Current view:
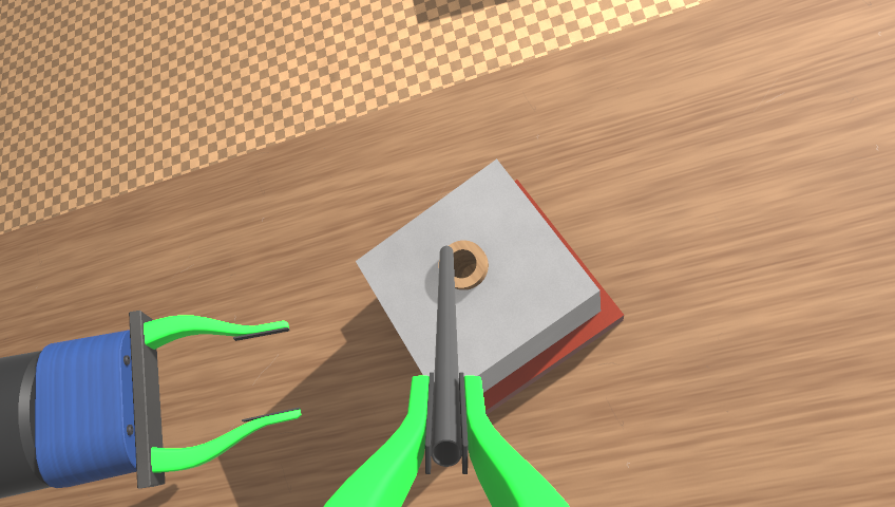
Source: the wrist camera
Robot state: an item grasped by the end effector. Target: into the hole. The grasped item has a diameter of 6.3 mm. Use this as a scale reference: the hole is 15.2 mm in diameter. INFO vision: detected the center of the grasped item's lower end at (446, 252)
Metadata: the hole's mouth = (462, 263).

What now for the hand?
Swing the item's top 13 degrees left and 31 degrees up in the image, pivoting on its leading end. Then push it straight in.
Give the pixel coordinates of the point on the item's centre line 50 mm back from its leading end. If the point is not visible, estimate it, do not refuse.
(446, 288)
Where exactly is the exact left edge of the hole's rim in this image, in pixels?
(447, 264)
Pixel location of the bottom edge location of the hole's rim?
(462, 278)
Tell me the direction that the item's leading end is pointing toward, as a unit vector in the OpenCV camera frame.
[0.00, -0.26, 0.97]
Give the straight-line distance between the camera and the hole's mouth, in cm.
28.5 cm
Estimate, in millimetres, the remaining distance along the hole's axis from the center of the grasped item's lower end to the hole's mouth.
29.3 mm
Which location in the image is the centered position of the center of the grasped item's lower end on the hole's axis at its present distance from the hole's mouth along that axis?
(447, 248)
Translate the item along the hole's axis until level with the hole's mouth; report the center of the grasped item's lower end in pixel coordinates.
(461, 267)
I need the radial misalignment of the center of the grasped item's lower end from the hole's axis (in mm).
2.0 mm
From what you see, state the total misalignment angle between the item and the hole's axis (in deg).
35 degrees
